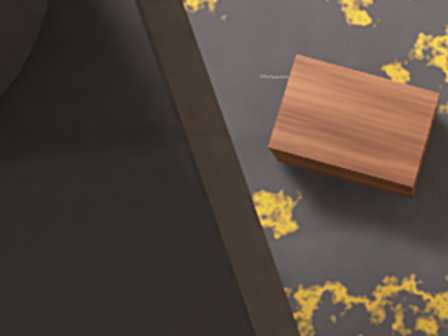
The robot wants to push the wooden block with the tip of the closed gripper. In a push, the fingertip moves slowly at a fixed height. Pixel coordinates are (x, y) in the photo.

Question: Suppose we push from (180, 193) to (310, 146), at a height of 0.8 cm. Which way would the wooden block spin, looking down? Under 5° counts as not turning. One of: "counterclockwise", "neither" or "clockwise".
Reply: neither
